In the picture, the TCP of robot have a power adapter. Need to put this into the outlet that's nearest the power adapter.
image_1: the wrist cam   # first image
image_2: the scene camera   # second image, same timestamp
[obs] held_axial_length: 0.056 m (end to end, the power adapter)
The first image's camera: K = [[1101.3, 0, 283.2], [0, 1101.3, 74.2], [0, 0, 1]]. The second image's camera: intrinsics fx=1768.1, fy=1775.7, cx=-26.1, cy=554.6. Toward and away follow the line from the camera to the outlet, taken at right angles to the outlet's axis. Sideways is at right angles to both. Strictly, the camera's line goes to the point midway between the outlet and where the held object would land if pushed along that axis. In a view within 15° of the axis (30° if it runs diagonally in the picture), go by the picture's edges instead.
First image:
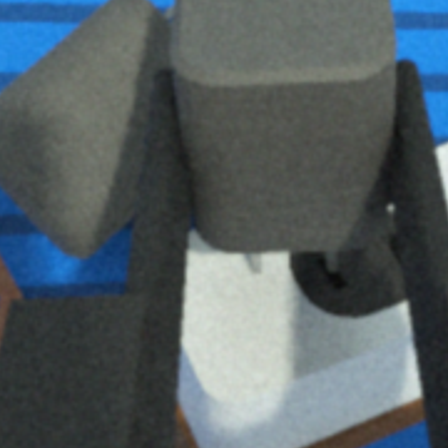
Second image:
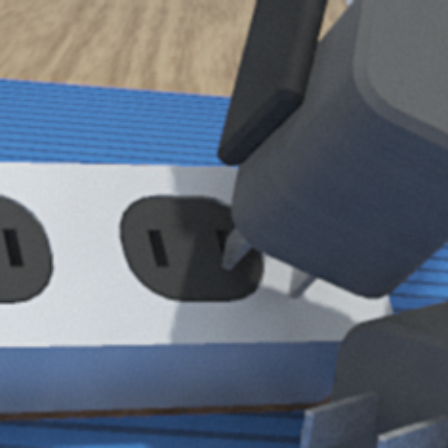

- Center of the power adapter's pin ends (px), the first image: [294, 259]
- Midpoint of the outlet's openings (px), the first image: [364, 260]
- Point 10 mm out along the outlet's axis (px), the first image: [369, 222]
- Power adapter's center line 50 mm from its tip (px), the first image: [283, 38]
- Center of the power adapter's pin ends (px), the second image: [260, 269]
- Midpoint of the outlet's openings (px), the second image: [192, 247]
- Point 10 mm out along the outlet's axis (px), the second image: [217, 213]
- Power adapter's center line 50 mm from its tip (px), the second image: [433, 90]
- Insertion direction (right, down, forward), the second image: [-0.29, 0.40, 0.87]
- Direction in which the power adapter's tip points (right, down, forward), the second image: [-0.36, 0.37, 0.86]
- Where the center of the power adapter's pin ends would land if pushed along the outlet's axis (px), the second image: [258, 271]
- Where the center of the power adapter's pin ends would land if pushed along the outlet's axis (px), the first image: [294, 261]
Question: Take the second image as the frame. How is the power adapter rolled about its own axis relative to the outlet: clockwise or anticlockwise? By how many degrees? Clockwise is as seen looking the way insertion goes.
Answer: Clockwise, 24°
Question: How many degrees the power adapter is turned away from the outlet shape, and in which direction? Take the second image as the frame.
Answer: 24° clockwise
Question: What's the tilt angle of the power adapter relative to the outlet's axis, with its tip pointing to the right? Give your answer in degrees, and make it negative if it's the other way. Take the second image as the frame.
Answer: -4
